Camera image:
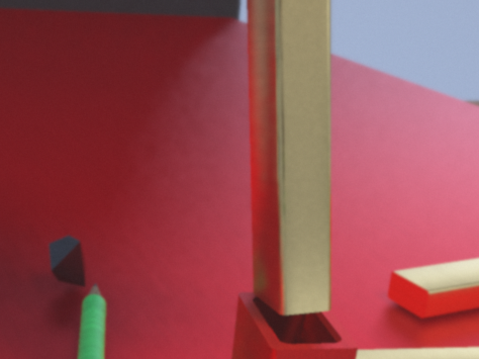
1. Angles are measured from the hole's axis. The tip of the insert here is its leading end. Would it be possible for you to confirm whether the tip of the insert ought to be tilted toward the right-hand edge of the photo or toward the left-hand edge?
It ought to be tilted toward the left-hand edge.
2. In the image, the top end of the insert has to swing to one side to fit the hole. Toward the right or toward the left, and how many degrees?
Toward the right, 8°
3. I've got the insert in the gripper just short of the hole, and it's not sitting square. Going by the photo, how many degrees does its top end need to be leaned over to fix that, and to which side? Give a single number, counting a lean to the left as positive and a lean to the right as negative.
-8°
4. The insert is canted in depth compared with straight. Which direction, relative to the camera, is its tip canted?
Toward the camera
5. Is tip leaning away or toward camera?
toward
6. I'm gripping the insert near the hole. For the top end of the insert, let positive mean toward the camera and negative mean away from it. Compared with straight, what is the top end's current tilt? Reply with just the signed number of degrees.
-8
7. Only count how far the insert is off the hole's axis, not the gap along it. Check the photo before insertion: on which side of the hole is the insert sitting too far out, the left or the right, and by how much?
The left, 1.7 mm
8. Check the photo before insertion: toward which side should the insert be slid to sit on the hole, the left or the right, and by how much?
The right, 1.7 mm
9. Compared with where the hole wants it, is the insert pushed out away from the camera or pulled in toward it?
Pushed out
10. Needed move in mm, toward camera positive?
4.0 mm
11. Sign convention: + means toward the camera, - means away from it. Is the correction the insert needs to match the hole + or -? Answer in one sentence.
The correction is +.
